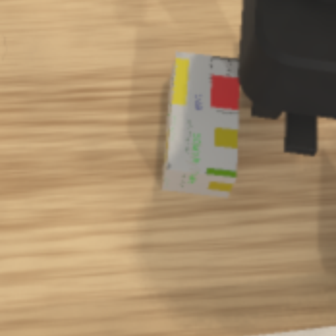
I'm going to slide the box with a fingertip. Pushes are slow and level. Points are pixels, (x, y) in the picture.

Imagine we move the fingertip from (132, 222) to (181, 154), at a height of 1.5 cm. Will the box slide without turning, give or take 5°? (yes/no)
yes
